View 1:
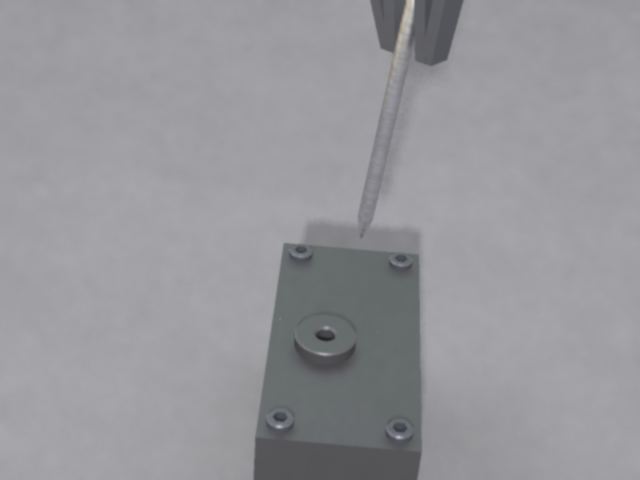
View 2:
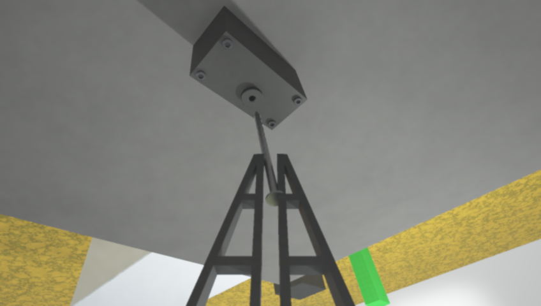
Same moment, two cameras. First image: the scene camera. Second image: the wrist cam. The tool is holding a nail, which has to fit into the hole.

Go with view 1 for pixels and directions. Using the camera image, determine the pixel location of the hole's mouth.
[325, 333]
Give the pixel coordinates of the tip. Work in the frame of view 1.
[360, 237]
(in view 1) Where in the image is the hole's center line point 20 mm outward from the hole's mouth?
[330, 273]
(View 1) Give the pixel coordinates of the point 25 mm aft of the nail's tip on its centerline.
[380, 150]
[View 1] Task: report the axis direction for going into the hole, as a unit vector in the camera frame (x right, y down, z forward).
[-0.06, 0.81, 0.58]
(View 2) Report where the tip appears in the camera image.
[256, 111]
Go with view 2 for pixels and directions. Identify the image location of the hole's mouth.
[252, 98]
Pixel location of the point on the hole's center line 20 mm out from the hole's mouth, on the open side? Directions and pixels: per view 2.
[255, 115]
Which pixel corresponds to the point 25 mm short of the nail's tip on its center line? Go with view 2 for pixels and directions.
[260, 132]
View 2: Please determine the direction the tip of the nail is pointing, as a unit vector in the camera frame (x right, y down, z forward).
[-0.15, -0.61, 0.78]
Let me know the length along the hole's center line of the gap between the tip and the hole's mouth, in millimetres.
27.4
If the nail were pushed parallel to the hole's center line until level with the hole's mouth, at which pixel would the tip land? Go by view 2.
[252, 88]
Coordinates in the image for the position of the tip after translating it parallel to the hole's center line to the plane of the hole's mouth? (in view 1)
[352, 321]
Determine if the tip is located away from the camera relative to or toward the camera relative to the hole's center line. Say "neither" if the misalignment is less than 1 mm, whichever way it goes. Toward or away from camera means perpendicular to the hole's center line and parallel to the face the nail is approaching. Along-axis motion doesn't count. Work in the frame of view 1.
Away
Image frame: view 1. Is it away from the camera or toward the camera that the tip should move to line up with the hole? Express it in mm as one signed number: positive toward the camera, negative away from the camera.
6.2
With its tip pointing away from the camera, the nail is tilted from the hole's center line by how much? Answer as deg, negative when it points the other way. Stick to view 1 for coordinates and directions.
-5
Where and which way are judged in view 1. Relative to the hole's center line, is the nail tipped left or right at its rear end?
Right
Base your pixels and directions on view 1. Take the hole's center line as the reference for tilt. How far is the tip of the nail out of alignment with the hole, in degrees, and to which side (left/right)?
6 degrees, left
